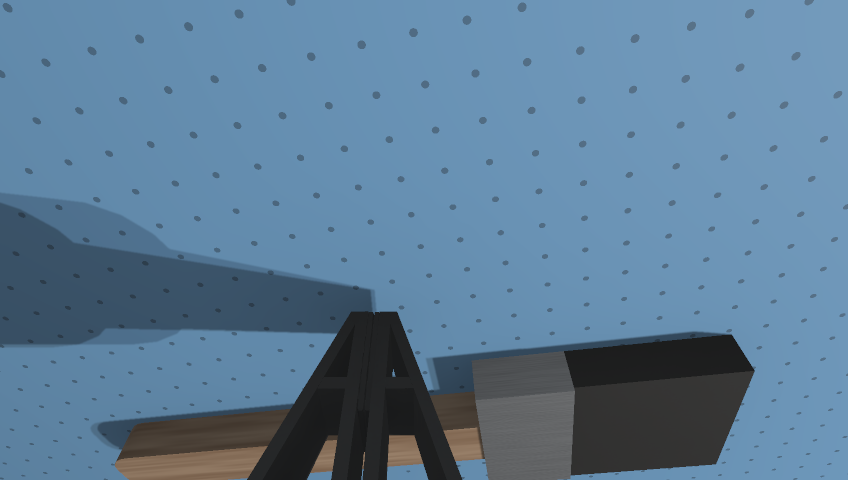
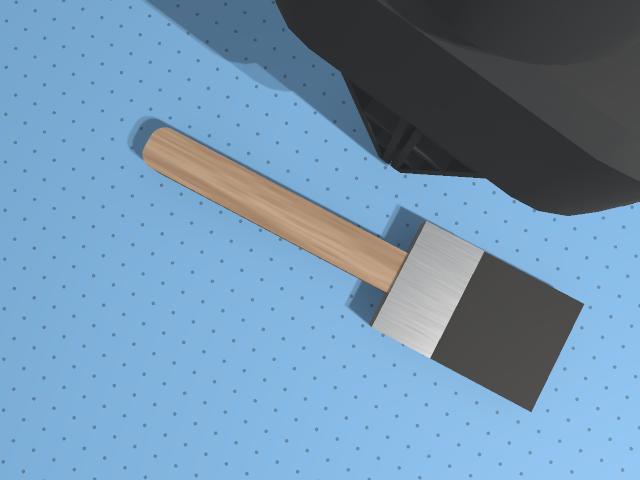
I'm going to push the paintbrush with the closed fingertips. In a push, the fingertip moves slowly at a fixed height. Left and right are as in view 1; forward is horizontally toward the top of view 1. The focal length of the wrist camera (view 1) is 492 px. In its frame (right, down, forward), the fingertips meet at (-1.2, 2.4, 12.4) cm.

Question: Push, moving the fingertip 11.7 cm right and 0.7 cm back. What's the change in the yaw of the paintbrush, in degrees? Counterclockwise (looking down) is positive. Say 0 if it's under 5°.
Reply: 0

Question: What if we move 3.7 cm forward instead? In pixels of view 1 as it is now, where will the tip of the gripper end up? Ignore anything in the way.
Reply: (365, 214)

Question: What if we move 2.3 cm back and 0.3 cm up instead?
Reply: (380, 396)
